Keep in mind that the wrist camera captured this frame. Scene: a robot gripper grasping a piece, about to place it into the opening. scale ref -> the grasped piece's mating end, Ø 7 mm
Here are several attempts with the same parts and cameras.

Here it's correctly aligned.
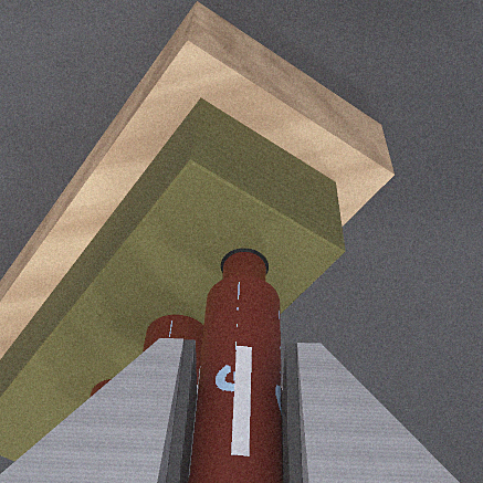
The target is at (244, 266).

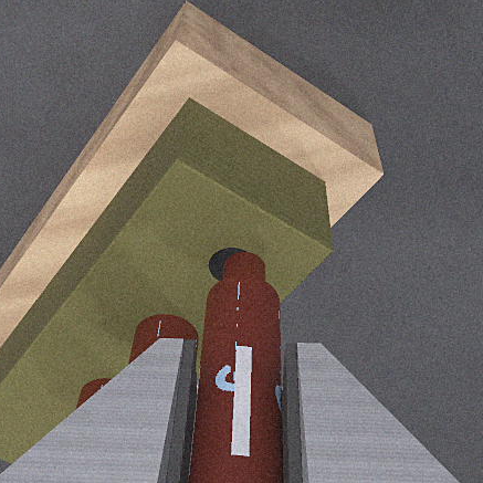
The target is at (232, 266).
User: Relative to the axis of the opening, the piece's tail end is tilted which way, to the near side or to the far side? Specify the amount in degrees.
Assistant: 0 degrees

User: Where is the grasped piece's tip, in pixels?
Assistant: (244, 267)

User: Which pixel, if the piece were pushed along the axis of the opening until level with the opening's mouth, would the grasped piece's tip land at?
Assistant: (244, 266)

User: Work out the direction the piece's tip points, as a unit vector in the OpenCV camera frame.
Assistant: [0.03, -0.54, 0.84]

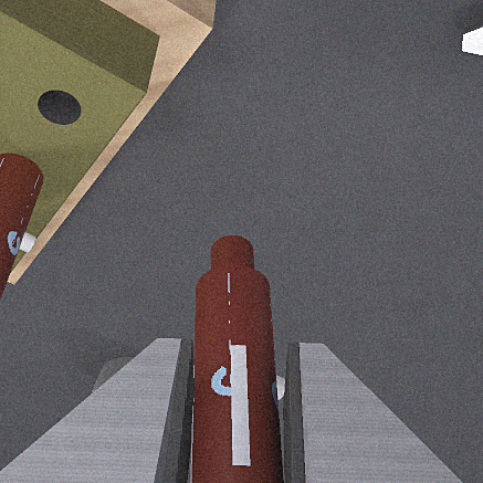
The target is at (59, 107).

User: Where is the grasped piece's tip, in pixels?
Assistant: (232, 249)

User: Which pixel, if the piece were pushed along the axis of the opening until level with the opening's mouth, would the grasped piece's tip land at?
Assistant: (238, 145)

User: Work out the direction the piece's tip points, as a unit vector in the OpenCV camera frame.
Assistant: [-0.03, -0.65, 0.76]

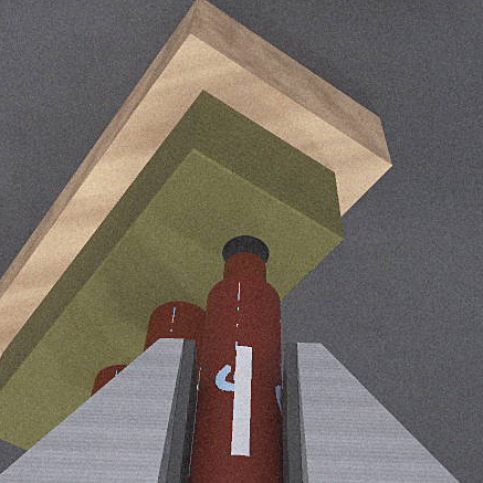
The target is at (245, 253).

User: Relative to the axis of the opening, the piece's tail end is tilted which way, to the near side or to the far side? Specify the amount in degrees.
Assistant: 0 degrees

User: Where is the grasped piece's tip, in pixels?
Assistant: (245, 267)

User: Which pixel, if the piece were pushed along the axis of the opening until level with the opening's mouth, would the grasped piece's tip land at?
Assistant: (245, 253)

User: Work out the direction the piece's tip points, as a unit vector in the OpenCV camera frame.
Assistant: [0.03, -0.54, 0.84]

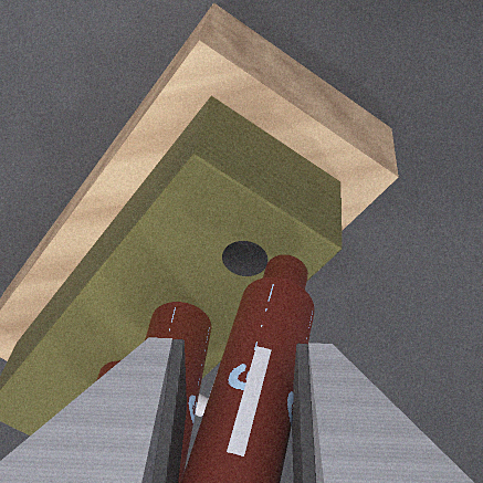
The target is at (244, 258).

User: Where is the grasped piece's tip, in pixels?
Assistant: (287, 270)

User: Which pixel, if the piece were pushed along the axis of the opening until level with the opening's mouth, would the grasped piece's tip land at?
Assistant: (288, 252)

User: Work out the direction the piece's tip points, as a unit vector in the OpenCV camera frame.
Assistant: [0.22, -0.52, 0.82]

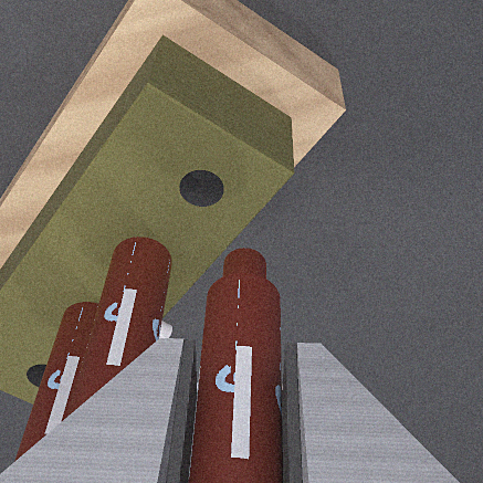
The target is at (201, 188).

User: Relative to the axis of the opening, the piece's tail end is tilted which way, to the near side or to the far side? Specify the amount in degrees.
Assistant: 2 degrees to the far side

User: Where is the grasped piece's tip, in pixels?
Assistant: (245, 263)

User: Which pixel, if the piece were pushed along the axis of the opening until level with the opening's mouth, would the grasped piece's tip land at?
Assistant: (247, 210)

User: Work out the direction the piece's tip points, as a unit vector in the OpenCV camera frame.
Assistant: [0.03, -0.57, 0.82]

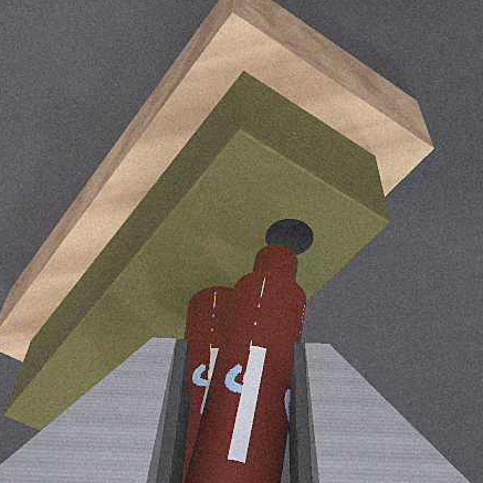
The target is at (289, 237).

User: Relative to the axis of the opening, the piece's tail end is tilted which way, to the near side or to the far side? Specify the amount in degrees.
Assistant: 3 degrees to the far side

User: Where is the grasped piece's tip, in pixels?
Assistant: (277, 259)

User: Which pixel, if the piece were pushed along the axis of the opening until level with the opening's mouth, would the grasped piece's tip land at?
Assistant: (276, 245)

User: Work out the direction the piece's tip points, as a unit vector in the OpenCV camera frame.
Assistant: [0.18, -0.59, 0.79]

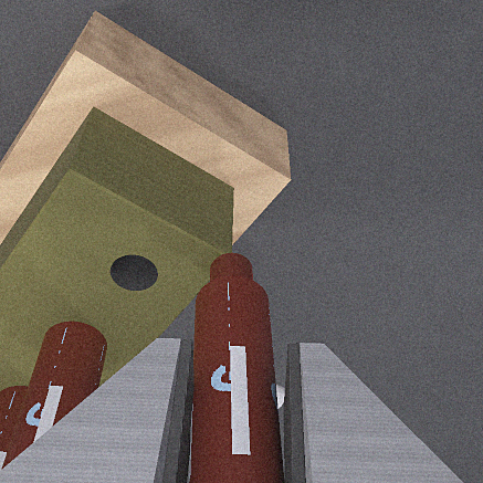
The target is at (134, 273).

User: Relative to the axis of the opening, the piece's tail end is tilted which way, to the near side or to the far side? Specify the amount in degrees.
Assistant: 1 degree to the near side

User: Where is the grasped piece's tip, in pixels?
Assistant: (231, 268)

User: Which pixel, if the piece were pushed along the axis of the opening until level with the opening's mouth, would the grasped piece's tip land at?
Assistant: (231, 265)

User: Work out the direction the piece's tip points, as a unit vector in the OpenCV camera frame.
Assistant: [-0.03, -0.53, 0.85]
